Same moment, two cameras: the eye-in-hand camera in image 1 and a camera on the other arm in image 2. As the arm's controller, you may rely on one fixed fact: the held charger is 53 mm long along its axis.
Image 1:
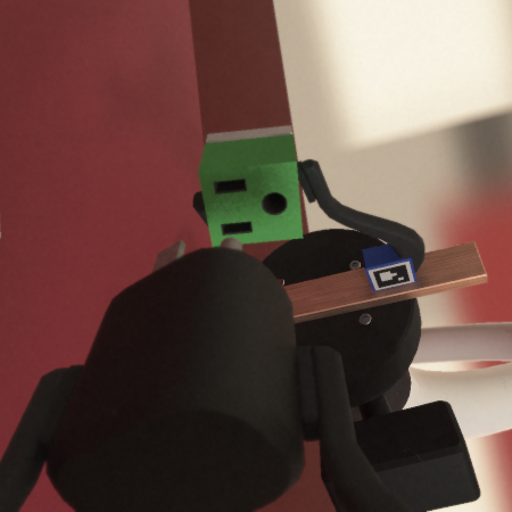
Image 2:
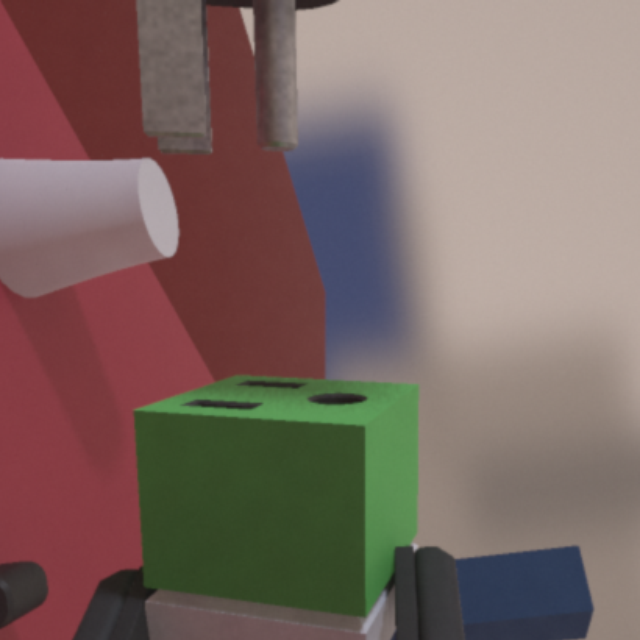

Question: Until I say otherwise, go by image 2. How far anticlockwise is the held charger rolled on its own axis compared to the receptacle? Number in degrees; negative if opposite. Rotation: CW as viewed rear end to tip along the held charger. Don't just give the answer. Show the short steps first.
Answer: Across its tip, its midline runs from (153, 145) to (297, 149)
Matched to the receptacle, that would run from (164, 149) to (292, 144)
So it's rolled about 27° anticlockwise
Answer: +27
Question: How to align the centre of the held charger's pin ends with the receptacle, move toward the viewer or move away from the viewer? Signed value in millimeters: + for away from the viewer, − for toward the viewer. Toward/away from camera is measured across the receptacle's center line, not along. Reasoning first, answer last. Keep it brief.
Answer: Image 2: tip at (226, 147), receptacle at (289, 395)
Image 1: tip at (209, 257), receptacle at (252, 206)
Let g be the gap along the axis, d the offset away from image 2's camera, and s the offset to the right in image 2
s ≈ -6.4 mm
In image 2 it looks 29.2 mm out along the axis: 0.98 g + 0.19 d + 0.01 s = 29.2
In image 1 it looks 11.6 mm out along the axis: 0.47 g - 0.73 d - 0.5 s = 11.6
Solving: g = 28.5 mm, d = 6.9 mm
Answer: -6.9
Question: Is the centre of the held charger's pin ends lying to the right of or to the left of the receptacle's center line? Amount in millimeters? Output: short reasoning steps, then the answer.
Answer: Tip at (226, 147), receptacle at (289, 395)
Gap along the axis ≈ 28.4 mm
Pushed straight in, it lands at (235, 387)
Its miss has a component of 54.1 px to the left
Scale that way ≈ 8.51 px/mm
Offset = 54.1 / 8.51 = 6.4 mm
Answer: 6.4 mm left
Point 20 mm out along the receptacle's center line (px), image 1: (251, 246)
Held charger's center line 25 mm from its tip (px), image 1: (196, 336)
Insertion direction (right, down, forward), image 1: [-0.01, -0.52, 0.85]
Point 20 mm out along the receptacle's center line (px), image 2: (285, 219)
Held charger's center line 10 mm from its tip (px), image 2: (223, 56)
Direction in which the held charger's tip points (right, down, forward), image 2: [0.00, 0.99, 0.17]
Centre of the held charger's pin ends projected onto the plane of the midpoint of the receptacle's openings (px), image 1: (218, 198)
